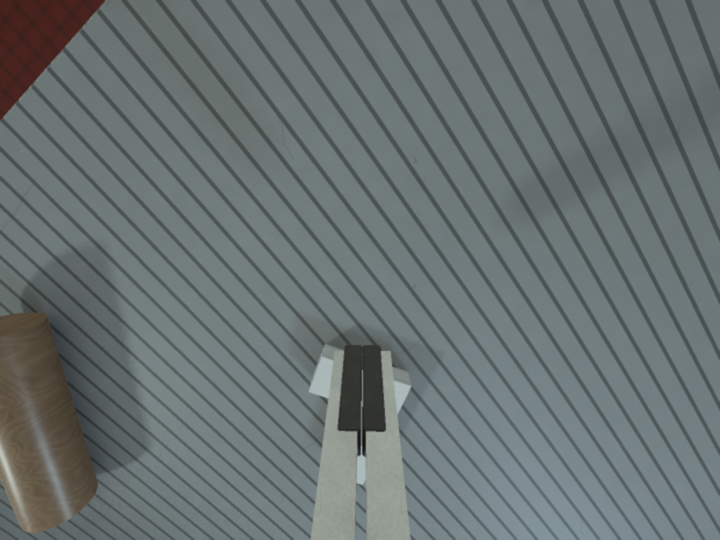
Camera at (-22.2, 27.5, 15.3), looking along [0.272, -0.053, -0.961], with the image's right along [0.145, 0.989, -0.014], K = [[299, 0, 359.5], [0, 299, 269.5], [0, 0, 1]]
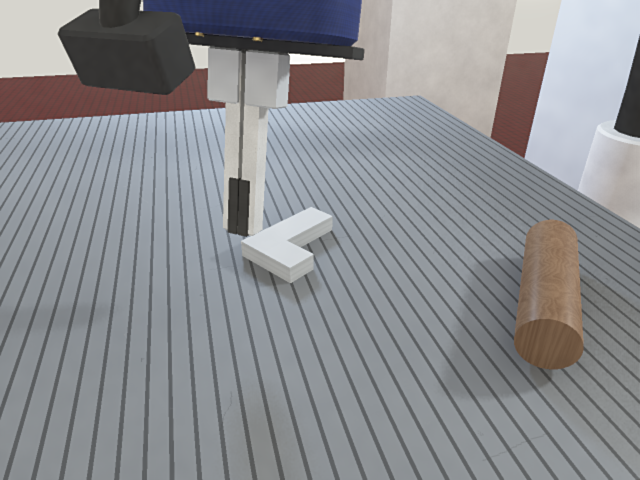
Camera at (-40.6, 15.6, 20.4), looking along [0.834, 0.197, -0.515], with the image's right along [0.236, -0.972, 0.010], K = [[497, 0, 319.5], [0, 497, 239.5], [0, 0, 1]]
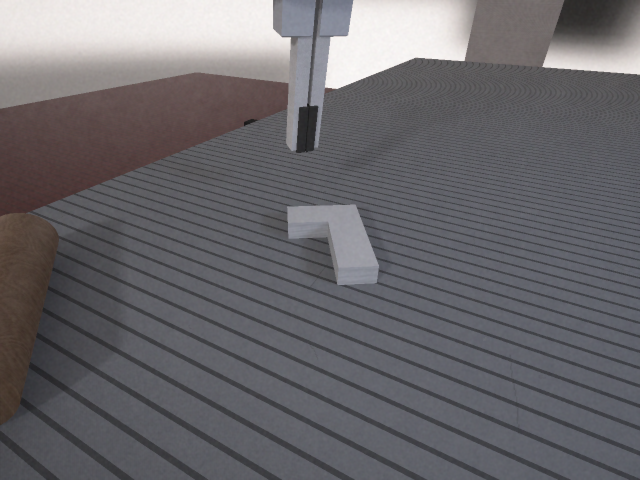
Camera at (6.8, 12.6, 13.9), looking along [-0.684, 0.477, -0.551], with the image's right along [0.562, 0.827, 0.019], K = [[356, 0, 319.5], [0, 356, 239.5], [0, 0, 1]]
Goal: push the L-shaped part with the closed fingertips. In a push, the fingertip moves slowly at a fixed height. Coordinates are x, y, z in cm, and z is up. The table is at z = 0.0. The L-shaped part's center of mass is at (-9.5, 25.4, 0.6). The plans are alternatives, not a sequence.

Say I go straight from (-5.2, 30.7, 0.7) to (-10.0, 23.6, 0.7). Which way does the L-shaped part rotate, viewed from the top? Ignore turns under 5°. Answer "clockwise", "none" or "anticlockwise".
clockwise

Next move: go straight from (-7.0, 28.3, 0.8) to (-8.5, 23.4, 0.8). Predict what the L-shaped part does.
It slides, and turns clockwise by about 45° (seen from above).

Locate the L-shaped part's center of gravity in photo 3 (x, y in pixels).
(336, 234)

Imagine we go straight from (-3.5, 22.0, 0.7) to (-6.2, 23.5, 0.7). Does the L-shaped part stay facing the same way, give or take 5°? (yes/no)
yes

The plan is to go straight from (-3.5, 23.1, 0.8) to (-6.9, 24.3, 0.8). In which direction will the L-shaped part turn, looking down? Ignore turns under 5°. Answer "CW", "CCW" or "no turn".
no turn

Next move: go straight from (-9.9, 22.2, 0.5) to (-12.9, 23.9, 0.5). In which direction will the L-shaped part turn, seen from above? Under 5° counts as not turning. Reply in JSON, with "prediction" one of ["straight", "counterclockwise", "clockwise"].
{"prediction": "clockwise"}

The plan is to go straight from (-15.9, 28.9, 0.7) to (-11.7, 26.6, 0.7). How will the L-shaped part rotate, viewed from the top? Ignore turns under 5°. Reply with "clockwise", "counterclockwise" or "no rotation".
no rotation

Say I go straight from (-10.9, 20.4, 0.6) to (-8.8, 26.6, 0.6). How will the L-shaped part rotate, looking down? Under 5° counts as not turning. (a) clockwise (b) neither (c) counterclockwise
c

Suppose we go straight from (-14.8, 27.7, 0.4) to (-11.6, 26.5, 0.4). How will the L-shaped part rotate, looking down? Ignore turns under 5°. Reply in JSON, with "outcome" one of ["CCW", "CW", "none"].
{"outcome": "none"}

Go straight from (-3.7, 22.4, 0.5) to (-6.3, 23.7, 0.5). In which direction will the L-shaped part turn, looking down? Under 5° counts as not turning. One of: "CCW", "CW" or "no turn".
no turn

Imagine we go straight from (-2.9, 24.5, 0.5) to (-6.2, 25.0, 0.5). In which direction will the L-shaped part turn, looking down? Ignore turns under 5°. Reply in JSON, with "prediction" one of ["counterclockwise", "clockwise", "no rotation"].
{"prediction": "no rotation"}

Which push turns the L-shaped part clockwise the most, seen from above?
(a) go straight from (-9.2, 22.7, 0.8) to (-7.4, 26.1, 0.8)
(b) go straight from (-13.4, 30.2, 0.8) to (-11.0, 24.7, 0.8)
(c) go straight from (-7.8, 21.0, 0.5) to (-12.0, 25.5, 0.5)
(c)
